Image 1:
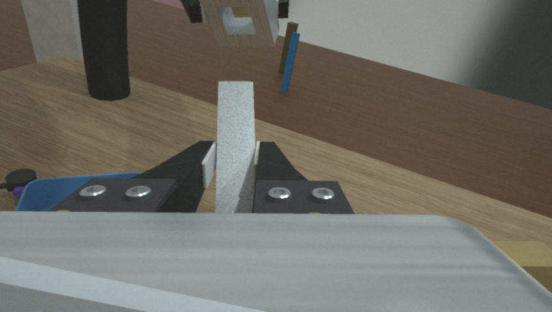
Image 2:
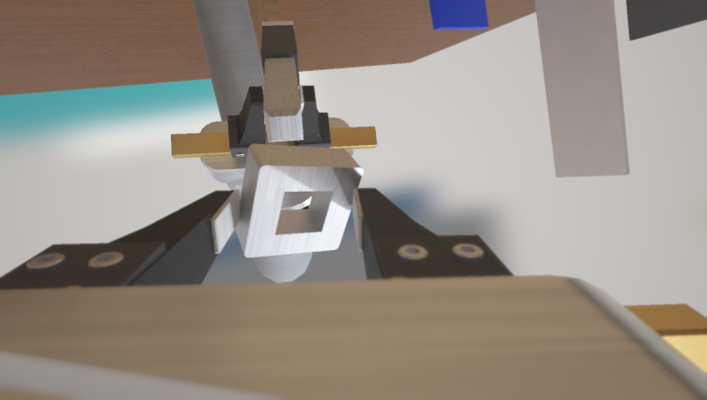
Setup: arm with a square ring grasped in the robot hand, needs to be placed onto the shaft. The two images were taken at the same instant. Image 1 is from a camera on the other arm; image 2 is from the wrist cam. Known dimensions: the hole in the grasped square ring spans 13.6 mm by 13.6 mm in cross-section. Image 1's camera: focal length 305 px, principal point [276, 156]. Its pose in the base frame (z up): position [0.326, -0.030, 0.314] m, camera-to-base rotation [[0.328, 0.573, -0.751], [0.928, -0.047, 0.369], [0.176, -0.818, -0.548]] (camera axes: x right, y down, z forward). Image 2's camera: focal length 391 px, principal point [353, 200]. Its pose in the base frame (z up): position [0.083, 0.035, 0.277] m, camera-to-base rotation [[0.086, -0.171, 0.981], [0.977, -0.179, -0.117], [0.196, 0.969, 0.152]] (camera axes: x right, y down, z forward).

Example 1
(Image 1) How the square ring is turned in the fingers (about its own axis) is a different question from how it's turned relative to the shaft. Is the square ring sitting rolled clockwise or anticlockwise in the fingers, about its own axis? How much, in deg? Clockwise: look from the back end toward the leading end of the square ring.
17° clockwise
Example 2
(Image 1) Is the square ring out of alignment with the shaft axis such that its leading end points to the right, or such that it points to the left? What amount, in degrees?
16° left
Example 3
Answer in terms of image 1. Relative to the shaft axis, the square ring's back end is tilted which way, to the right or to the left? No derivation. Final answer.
Right
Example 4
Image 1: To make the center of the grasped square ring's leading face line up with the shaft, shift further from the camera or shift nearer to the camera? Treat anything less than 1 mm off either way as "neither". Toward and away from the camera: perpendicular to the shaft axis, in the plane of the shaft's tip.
Further
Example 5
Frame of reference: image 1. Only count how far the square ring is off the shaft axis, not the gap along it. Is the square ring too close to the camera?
Yes.
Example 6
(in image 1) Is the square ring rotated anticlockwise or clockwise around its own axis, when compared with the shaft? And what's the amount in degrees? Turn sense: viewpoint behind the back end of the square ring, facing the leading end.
17° clockwise
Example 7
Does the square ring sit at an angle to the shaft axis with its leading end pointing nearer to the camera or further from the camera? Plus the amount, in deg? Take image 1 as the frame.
1° nearer
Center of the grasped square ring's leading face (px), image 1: [237, 21]
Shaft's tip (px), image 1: [236, 87]
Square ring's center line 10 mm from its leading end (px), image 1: [243, 5]
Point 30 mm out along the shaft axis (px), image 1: [235, 30]
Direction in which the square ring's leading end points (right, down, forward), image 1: [-0.22, 0.88, -0.43]
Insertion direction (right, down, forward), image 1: [0.06, 0.91, -0.40]
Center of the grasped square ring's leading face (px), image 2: [291, 190]
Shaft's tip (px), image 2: [284, 127]
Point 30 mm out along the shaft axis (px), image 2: [287, 178]
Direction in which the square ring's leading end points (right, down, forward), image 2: [-0.43, -0.56, 0.71]
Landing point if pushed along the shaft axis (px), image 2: [287, 133]
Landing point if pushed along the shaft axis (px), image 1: [238, 84]
